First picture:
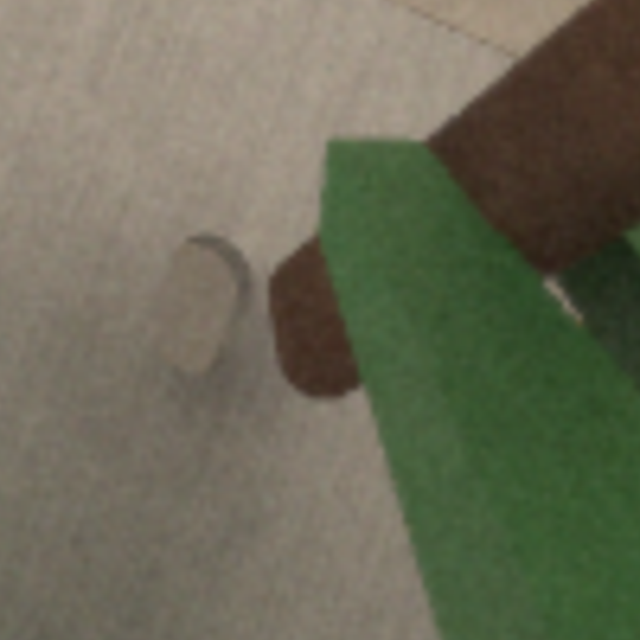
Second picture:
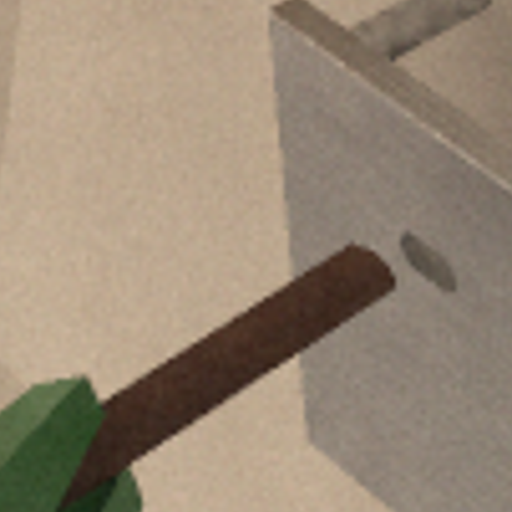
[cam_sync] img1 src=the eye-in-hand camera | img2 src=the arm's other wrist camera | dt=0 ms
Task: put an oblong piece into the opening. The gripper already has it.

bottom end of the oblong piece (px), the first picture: [313, 327]
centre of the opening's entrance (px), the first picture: [202, 303]
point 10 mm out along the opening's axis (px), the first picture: [247, 284]
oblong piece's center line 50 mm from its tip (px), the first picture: [624, 108]
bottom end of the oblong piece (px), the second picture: [371, 267]
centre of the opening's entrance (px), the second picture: [428, 263]
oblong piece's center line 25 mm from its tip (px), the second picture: [154, 408]
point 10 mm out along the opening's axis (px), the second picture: [353, 312]
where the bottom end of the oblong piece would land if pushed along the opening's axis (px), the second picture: [427, 230]
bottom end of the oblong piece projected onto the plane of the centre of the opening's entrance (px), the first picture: [277, 339]

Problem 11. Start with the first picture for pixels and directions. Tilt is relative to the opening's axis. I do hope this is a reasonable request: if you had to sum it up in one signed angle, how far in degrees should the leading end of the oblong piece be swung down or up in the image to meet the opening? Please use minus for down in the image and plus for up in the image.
+5°

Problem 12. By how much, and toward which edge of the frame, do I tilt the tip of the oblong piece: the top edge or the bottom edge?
5° toward the top edge

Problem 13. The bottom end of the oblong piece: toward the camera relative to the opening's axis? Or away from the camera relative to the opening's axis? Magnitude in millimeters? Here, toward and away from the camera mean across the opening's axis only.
away, 3 mm

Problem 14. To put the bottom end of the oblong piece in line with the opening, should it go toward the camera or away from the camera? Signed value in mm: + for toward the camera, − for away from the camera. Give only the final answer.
+3

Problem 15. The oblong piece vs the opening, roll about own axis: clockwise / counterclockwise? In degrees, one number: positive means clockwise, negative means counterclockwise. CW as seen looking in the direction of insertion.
-27

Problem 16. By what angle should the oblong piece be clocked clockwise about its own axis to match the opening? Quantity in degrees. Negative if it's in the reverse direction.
+27

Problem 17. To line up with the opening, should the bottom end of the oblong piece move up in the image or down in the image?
up

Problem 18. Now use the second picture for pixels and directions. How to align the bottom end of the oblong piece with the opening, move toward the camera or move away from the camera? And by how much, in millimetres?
away, 4 mm

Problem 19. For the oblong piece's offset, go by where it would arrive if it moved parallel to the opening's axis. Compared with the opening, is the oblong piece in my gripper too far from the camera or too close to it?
It's too close to the camera.
